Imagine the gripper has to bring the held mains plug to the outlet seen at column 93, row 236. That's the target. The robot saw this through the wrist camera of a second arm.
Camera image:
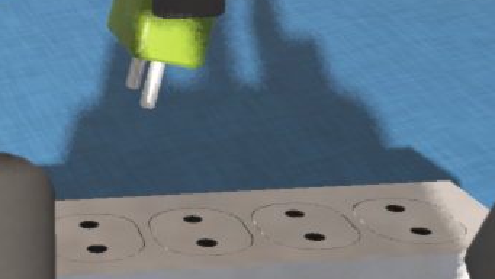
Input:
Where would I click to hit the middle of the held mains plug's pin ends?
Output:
(139, 96)
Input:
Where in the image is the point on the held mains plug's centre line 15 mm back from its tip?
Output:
(151, 48)
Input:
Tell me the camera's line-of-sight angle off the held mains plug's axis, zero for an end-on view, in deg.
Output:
76°
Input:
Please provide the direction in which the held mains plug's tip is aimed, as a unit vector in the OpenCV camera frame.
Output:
[-0.21, 0.93, 0.31]
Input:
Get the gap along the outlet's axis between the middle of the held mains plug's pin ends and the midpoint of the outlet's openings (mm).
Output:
44 mm
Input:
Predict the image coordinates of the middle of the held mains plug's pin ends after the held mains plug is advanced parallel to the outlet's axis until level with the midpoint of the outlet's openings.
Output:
(137, 233)
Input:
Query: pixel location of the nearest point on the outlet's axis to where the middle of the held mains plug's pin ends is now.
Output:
(92, 99)
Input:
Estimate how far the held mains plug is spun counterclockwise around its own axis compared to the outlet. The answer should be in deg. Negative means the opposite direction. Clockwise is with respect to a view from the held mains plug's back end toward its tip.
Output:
+3
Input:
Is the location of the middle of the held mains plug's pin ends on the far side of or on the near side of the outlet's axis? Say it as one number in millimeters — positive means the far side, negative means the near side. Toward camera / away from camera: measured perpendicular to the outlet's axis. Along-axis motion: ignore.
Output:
+2
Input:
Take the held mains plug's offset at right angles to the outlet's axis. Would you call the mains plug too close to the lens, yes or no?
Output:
No
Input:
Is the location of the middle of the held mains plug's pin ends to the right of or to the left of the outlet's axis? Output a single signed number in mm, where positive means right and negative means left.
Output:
+14
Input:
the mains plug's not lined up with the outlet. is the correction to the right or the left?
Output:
to the left
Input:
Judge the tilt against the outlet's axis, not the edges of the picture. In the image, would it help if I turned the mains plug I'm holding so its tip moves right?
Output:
Yes
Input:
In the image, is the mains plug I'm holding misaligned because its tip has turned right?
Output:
No
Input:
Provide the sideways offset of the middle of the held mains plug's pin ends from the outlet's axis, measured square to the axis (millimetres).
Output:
14 mm
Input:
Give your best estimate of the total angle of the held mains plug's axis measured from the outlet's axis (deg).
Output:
13°
